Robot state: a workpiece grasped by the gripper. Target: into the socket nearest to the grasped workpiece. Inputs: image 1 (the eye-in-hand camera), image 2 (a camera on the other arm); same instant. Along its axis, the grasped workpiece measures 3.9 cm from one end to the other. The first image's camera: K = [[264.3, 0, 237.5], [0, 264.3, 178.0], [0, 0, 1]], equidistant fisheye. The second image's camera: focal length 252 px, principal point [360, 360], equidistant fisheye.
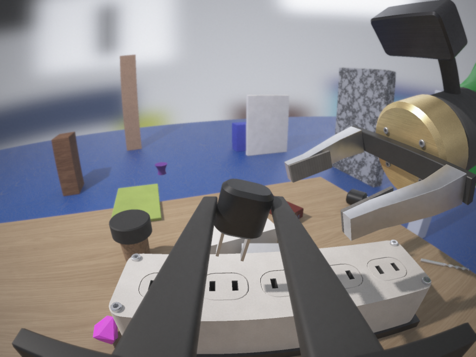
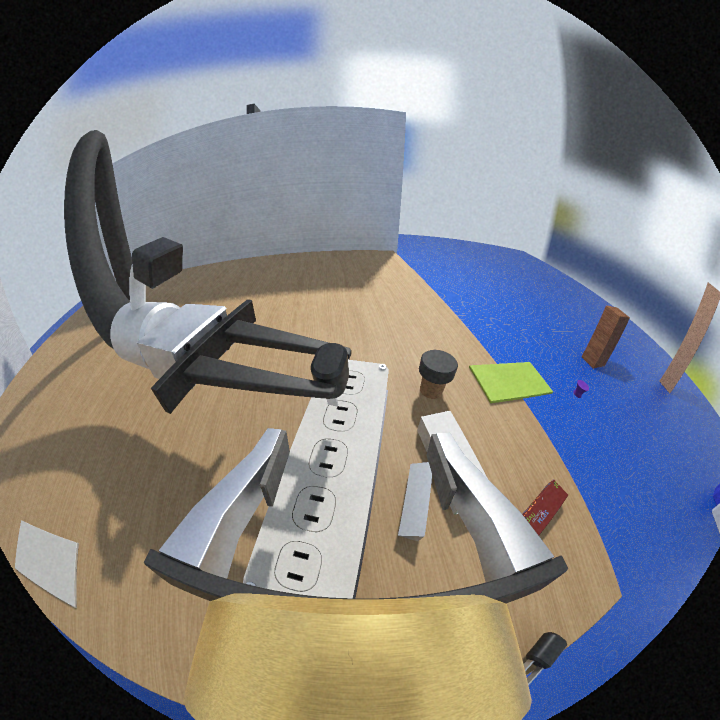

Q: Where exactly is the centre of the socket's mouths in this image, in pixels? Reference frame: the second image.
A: [340, 415]

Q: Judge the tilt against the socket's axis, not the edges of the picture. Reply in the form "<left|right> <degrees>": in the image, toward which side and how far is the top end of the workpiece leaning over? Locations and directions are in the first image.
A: right 14

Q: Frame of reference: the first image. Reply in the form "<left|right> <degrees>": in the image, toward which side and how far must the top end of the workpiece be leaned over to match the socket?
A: left 14

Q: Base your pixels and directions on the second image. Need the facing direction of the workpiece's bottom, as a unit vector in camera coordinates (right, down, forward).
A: [0.02, 0.62, 0.79]

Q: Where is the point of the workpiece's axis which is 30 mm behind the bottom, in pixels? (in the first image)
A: [244, 204]

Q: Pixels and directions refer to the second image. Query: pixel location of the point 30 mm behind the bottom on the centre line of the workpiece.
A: [330, 368]

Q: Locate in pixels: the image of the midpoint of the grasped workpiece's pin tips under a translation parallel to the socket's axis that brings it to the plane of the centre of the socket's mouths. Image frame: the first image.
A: [230, 287]

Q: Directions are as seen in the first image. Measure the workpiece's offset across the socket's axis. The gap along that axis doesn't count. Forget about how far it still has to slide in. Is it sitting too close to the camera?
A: Yes

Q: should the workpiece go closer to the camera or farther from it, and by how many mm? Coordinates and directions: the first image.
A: farther from the camera, 1.5 mm

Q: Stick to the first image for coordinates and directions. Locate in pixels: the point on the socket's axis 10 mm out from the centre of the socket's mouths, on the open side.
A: [223, 272]

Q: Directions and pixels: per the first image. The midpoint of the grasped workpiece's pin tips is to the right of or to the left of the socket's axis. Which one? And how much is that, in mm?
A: Right, 3.7 mm

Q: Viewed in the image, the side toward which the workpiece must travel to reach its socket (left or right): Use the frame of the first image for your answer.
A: Left

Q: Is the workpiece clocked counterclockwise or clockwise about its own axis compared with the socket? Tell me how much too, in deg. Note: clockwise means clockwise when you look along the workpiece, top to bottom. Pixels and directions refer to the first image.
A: Clockwise, 3°

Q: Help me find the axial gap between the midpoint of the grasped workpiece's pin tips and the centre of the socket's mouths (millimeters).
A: 23.2 mm

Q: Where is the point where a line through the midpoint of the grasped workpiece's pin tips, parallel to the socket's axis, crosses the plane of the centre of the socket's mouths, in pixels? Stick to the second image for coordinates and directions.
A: [337, 418]

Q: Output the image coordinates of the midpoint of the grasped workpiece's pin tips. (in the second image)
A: [335, 396]

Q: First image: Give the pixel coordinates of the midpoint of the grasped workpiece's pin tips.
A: [229, 255]

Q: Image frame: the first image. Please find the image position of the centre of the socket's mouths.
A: [223, 285]
